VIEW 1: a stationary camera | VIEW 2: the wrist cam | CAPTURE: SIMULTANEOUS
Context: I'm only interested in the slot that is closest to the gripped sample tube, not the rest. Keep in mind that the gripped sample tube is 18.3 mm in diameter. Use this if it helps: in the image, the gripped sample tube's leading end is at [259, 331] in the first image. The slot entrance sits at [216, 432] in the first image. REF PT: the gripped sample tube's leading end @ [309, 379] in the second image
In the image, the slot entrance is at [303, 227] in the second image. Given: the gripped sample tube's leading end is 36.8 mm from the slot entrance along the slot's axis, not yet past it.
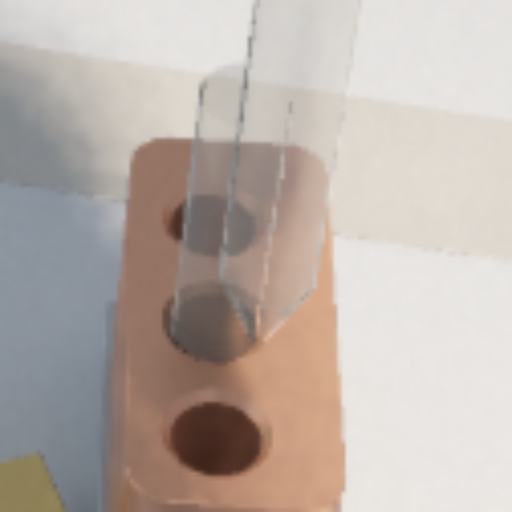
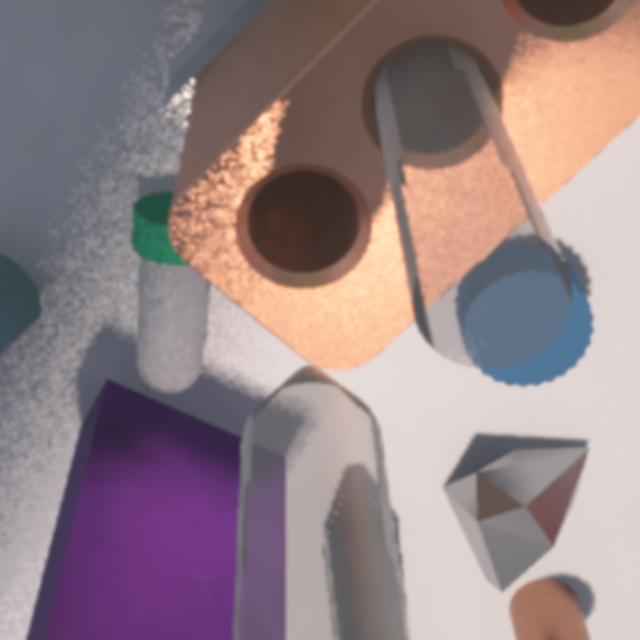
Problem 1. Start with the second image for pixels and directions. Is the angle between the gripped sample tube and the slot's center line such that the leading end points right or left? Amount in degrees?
0°
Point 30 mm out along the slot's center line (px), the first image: [230, 335]
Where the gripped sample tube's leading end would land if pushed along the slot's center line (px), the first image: [240, 451]
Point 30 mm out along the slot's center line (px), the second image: [306, 314]
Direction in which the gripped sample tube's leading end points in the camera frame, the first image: [-0.05, 0.76, 0.65]
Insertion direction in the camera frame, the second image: [-0.03, -0.37, 0.93]
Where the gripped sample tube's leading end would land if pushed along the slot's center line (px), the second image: [305, 263]
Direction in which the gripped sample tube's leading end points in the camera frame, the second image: [-0.04, -0.36, 0.93]
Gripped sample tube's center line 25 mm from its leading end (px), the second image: [313, 482]

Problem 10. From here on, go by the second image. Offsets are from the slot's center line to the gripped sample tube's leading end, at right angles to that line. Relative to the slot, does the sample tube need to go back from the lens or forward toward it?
Forward toward the lens, 7 mm.
